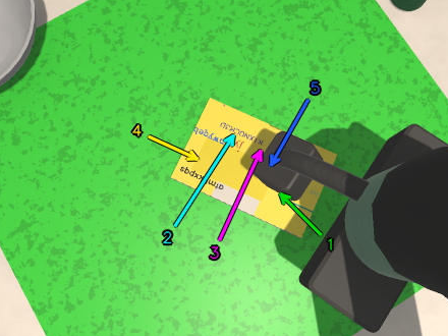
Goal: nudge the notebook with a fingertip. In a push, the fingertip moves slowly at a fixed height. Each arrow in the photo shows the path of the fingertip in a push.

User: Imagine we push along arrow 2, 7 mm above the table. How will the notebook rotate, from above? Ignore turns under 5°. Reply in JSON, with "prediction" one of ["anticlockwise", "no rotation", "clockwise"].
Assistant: {"prediction": "clockwise"}
